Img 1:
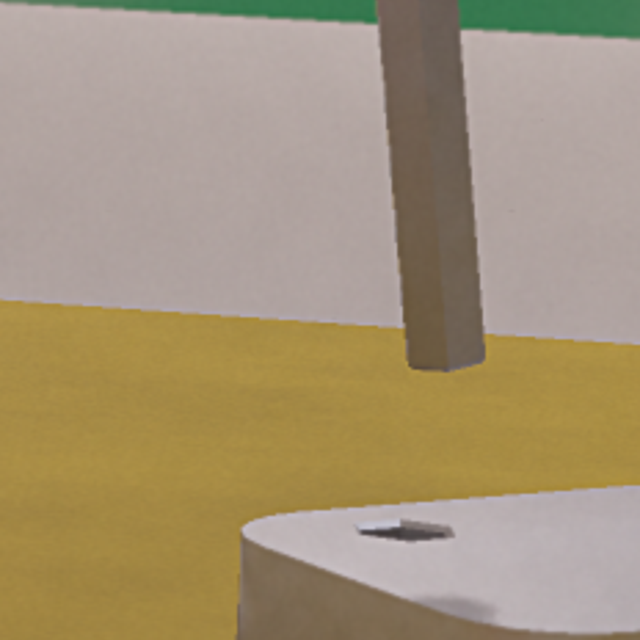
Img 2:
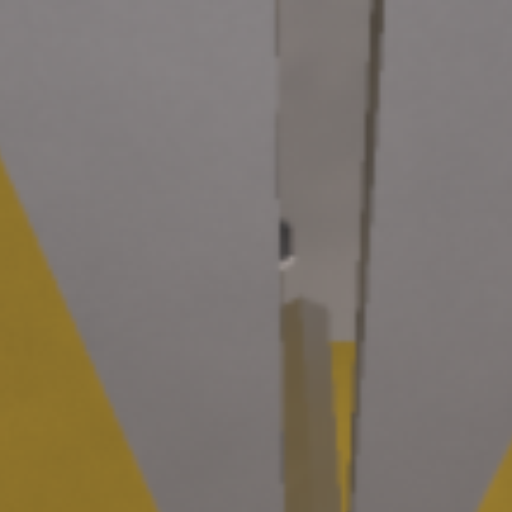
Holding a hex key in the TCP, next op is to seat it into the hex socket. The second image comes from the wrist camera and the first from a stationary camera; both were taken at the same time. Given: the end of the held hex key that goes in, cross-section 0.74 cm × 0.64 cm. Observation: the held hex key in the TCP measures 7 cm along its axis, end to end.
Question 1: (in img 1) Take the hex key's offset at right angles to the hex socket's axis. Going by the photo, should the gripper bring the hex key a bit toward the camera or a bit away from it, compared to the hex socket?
A bit away from the camera, 4 mm.
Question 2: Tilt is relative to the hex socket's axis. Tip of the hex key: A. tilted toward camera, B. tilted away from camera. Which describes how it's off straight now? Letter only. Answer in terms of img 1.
B
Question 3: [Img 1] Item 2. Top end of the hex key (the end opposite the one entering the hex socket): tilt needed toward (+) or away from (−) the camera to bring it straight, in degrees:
-7°
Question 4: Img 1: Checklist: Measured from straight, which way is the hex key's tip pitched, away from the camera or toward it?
The tip is pitched 7° away from the camera.
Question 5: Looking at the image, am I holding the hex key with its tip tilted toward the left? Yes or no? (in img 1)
No
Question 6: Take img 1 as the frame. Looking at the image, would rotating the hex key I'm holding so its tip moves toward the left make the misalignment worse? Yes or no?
No
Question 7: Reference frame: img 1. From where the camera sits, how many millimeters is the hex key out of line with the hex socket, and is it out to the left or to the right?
3 mm, to the right
